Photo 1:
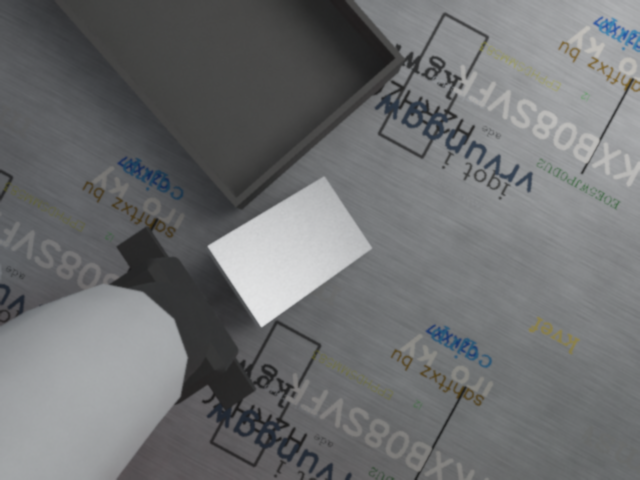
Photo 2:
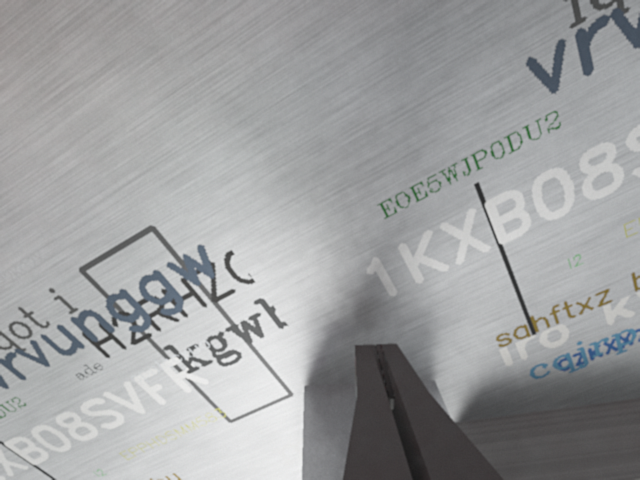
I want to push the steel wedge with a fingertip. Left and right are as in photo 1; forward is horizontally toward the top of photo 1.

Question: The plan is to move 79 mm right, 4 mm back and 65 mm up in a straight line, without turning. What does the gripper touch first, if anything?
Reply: The steel wedge
